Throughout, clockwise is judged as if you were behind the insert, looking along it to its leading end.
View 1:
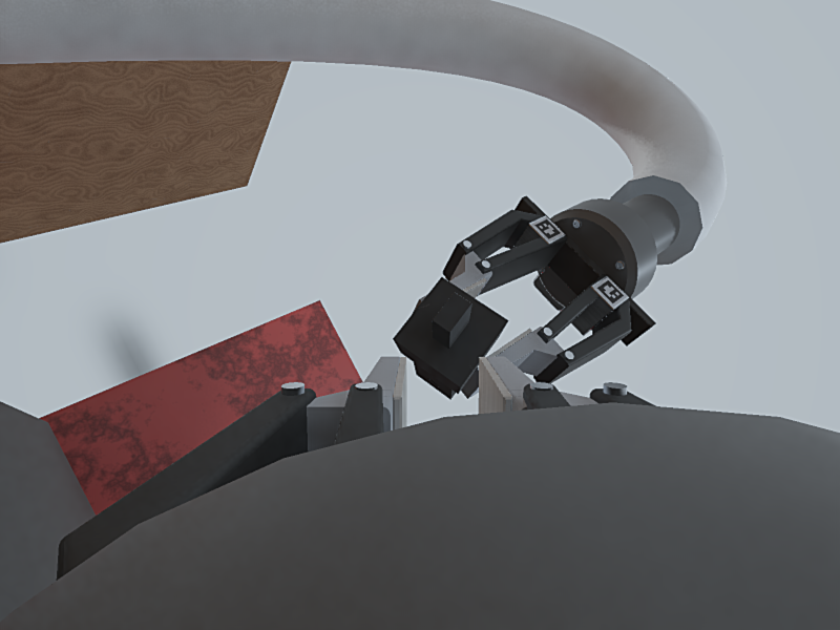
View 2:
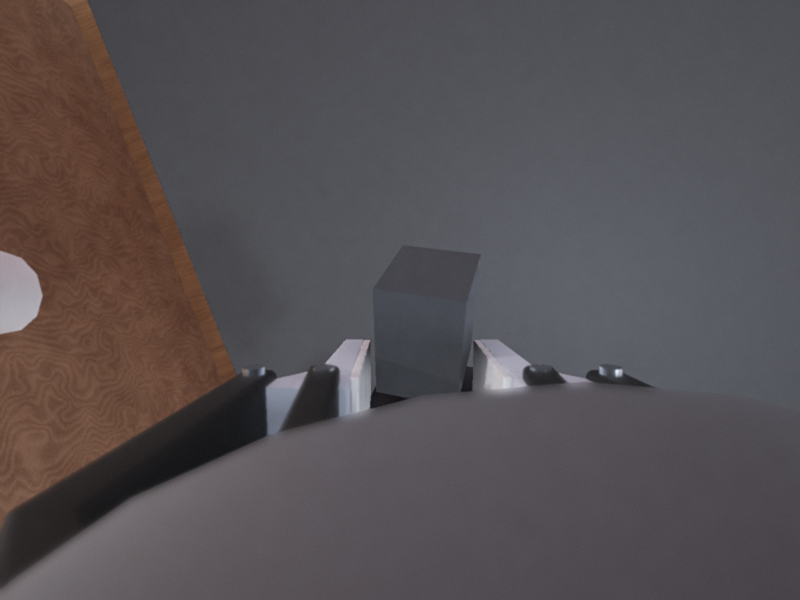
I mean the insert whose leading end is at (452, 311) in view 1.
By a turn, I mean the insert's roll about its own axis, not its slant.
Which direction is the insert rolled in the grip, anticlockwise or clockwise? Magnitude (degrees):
16° clockwise
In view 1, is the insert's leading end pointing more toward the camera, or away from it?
Toward
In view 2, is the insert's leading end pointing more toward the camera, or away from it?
Away
